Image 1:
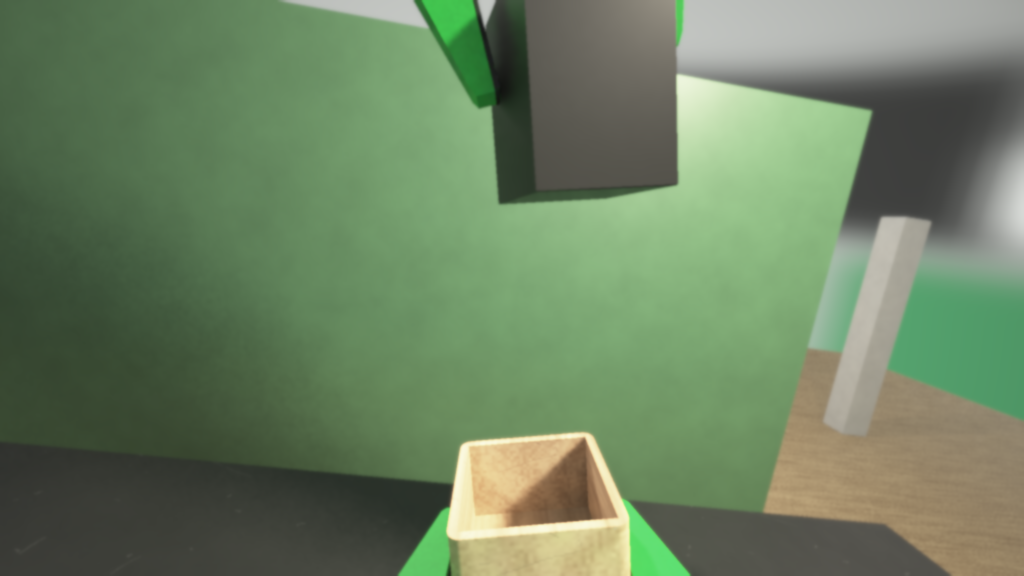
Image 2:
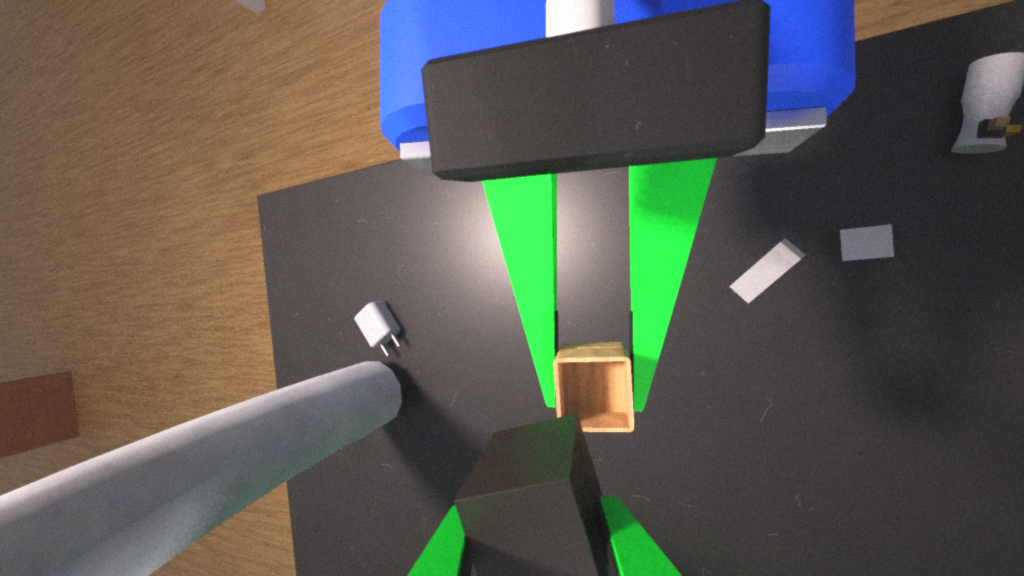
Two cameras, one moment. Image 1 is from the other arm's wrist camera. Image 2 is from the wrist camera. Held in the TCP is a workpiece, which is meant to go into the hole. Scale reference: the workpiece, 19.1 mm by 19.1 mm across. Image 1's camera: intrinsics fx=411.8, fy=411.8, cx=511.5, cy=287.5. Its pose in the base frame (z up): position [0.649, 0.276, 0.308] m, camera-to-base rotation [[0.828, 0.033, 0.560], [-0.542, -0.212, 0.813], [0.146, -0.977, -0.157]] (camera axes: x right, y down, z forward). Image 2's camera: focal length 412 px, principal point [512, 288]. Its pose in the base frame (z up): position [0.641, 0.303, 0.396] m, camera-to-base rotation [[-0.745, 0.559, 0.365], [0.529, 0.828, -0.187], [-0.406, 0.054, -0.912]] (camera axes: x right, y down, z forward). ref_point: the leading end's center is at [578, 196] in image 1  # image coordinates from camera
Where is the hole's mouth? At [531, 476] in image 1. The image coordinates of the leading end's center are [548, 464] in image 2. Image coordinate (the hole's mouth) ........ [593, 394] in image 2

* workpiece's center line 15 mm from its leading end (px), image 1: [573, 86]
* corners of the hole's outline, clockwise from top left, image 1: [468, 446], [585, 436], [618, 518], [456, 532]
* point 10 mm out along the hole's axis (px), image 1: [527, 415]
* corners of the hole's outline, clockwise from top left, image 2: [557, 362], [626, 360], [629, 428], [561, 427]
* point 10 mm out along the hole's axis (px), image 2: [593, 405]
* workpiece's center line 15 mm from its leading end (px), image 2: [538, 504]
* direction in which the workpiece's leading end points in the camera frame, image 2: [0.20, -0.07, 0.98]
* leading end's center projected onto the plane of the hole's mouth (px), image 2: [563, 401]
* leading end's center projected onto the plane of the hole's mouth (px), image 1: [590, 463]

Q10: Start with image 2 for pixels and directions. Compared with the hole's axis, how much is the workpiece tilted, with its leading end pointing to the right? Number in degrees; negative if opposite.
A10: -0.1

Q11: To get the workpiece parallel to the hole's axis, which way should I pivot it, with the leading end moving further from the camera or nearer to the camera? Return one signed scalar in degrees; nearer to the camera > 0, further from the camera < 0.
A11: -0.5

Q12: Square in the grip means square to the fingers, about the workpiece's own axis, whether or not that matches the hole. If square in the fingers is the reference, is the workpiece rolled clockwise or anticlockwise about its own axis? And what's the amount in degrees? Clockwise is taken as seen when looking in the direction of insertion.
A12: 13.6 deg anticlockwise

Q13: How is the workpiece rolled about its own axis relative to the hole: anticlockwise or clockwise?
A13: anticlockwise

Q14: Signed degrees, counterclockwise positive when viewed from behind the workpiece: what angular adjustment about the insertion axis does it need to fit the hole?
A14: -13.3

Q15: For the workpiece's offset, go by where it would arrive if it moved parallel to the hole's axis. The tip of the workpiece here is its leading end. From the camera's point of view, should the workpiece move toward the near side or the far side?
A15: Toward the near side.

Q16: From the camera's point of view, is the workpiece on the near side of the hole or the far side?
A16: The far side.
